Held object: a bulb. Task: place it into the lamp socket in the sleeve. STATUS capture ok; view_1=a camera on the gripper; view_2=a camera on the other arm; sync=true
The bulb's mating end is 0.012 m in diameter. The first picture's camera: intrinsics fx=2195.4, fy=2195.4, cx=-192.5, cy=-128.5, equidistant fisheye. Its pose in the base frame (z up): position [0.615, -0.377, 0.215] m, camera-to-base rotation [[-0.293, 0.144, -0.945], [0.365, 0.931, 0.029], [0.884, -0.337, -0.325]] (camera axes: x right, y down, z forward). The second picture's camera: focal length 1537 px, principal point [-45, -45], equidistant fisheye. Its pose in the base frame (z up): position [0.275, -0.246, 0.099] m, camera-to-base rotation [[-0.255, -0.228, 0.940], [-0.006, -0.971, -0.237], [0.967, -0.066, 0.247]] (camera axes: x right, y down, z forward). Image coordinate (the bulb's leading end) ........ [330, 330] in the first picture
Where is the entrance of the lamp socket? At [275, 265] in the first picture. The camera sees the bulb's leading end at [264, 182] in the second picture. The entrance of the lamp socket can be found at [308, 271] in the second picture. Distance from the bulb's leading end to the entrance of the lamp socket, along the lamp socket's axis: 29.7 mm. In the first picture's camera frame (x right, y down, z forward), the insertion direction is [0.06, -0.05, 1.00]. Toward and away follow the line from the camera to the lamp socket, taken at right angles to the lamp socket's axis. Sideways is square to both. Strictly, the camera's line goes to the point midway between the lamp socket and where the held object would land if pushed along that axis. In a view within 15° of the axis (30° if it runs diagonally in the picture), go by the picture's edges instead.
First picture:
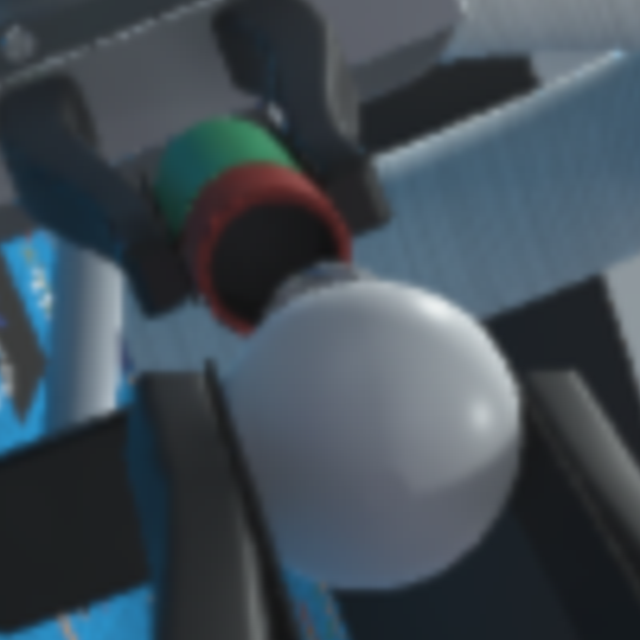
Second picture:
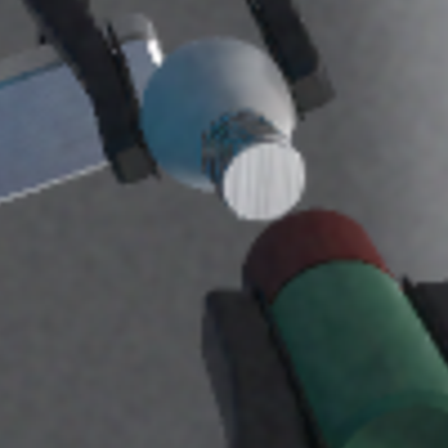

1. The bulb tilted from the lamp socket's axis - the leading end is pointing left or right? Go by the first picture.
Right
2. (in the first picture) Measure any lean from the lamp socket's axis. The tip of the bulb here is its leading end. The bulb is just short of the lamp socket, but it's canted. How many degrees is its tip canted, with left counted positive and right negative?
-4°
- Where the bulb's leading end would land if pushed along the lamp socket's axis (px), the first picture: [276, 250]
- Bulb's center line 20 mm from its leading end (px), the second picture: [226, 128]
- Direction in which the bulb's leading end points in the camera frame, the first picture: [0.13, -0.10, 0.99]
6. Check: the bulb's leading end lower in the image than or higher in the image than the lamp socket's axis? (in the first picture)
Higher
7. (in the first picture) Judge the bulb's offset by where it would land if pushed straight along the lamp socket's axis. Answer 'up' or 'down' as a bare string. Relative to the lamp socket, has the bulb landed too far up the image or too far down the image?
up
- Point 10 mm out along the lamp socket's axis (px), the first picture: [291, 290]
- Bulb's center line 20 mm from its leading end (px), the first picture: [357, 409]
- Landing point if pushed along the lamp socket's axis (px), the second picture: [313, 281]
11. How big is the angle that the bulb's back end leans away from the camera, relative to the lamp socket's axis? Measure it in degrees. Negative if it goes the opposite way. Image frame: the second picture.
-3
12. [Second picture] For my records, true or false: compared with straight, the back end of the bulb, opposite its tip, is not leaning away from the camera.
True
